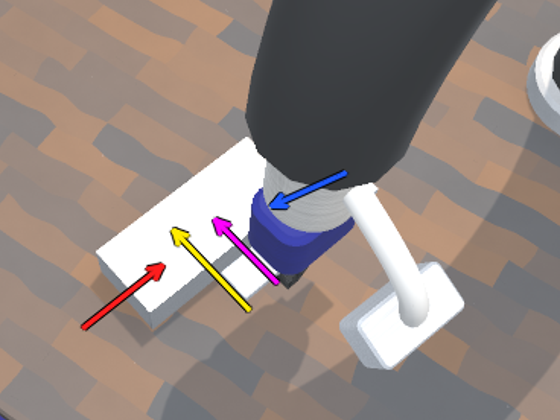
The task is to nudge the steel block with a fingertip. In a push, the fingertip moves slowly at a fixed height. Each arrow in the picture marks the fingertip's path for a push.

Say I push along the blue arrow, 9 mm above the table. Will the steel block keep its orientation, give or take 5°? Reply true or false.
true
